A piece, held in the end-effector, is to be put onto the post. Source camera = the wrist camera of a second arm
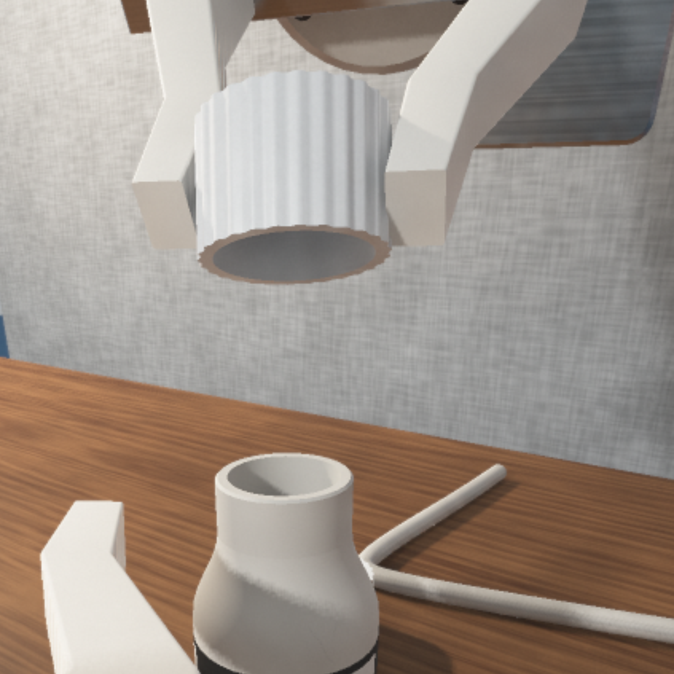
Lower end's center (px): (293, 258)
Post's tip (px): (283, 474)
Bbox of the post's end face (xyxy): [217, 453, 350, 500]
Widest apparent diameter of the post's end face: 133 px
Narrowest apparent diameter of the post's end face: 47 px
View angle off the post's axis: 70°
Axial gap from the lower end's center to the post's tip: 33.6 mm
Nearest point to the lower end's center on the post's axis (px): (281, 261)
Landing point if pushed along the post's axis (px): (294, 465)
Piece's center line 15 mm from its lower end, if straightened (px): (293, 148)

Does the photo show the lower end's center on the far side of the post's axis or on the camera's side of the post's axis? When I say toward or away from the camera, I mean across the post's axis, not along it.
Far side

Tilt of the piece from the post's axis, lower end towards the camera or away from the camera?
Towards

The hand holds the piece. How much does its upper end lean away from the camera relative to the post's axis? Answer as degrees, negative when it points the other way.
22
